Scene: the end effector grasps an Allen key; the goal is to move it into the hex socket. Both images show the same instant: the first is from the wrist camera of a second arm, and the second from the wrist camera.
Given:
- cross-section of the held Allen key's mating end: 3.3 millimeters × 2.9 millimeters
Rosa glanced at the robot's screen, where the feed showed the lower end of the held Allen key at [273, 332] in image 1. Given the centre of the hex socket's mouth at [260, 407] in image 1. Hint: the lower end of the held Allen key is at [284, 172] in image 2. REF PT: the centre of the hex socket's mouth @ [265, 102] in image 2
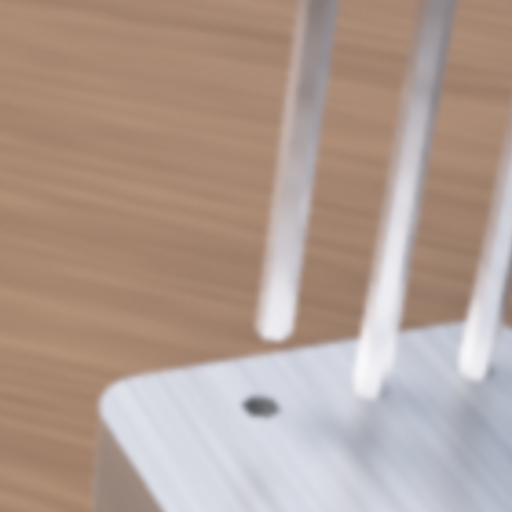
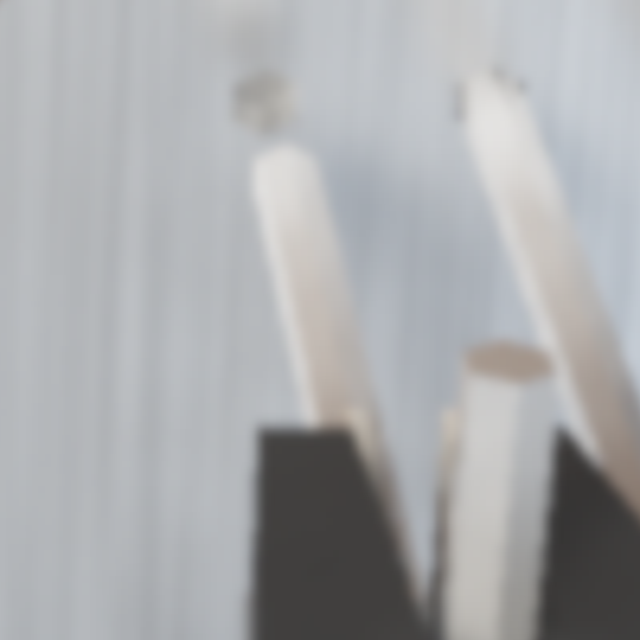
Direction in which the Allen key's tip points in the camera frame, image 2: [-0.01, -0.48, 0.88]
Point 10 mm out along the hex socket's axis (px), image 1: [273, 318]
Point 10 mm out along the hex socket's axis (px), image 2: [284, 183]
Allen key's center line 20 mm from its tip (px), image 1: [299, 139]
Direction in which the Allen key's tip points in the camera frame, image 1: [-0.06, 0.78, 0.62]

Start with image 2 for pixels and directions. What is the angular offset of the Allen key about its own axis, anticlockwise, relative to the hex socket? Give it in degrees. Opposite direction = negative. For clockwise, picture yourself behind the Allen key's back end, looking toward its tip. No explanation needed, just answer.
0
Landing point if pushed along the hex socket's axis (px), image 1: [262, 407]
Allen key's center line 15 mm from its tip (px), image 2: [317, 307]
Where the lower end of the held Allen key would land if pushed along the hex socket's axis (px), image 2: [268, 104]
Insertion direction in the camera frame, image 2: [-0.01, -0.48, 0.88]

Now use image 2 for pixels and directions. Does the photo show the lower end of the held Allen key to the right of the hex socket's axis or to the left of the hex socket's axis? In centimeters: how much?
Right, 0.01 cm

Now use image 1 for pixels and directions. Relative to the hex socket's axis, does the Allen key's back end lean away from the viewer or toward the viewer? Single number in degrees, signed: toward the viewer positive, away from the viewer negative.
0
